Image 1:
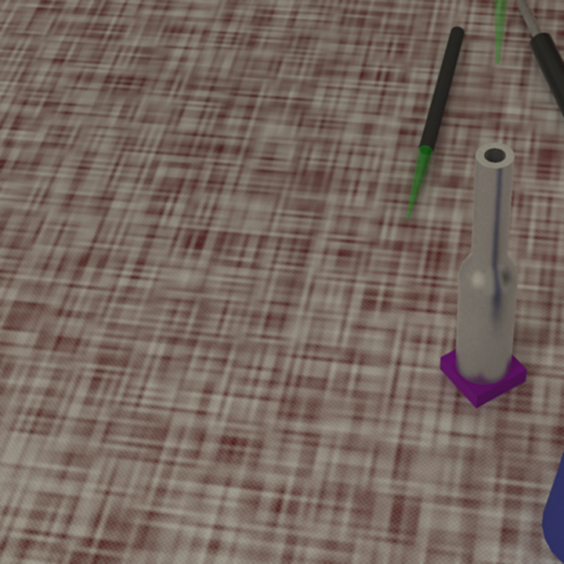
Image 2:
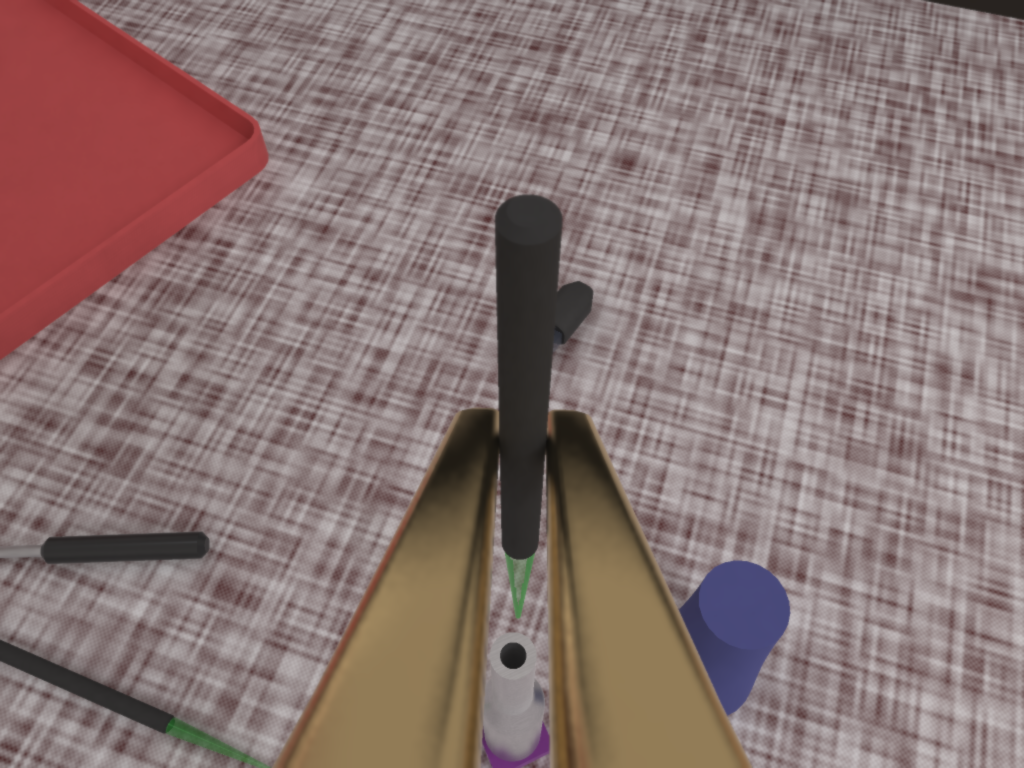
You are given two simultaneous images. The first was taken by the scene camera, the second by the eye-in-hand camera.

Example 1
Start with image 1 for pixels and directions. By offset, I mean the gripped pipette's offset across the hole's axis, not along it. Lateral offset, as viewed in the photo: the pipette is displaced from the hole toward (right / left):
Left
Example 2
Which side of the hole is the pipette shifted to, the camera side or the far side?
The camera side, 1.1 mm.
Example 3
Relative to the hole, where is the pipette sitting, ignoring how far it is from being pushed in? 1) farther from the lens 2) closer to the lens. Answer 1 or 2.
2
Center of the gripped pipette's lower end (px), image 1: (497, 62)
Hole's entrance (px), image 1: (494, 155)
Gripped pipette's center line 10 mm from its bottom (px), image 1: (499, 30)
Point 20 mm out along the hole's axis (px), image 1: (498, 97)
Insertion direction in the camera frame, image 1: [0.07, 0.68, 0.73]
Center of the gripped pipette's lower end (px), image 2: (518, 616)
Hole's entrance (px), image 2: (513, 655)
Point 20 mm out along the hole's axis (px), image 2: (513, 629)
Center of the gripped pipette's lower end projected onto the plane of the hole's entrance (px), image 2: (517, 659)
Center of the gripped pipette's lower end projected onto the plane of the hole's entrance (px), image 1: (492, 157)
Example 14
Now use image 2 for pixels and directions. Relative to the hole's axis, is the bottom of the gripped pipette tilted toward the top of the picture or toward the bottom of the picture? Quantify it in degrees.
0°
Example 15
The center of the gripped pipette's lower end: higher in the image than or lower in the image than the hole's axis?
Lower
